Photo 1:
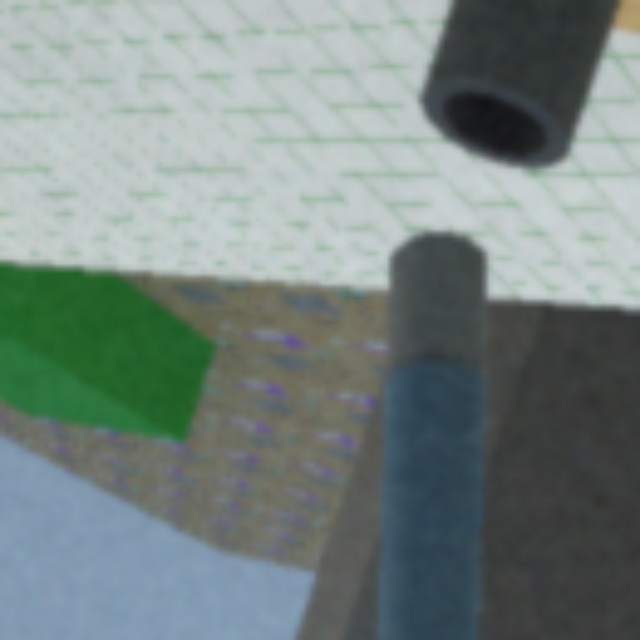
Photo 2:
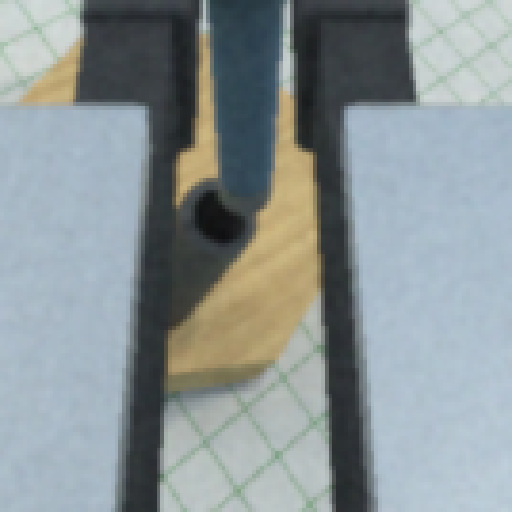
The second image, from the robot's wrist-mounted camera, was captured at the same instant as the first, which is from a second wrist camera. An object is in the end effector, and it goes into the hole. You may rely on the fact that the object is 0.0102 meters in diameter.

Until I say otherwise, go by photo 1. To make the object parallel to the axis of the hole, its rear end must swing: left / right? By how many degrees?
Left, 17°
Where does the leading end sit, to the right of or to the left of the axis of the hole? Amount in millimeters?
Left, 1.3 mm
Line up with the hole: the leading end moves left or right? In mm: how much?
Right, 1.3 mm
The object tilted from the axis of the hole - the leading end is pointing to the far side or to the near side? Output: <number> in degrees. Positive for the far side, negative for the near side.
+8
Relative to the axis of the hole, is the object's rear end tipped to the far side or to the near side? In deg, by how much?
Near side, 8°
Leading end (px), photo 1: (438, 251)
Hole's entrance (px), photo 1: (494, 125)
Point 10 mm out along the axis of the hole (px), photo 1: (460, 225)
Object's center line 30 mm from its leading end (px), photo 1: (430, 547)
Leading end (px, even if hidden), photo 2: (245, 190)
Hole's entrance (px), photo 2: (219, 216)
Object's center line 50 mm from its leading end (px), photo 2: (245, 93)
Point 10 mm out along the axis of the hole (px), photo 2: (234, 195)
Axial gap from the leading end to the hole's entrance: 13.1 mm
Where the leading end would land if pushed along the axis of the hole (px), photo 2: (225, 216)
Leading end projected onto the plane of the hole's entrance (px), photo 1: (482, 120)
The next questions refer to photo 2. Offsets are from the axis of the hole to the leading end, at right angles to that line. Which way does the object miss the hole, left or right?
right
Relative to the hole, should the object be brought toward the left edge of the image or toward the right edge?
It should be brought toward the left edge.
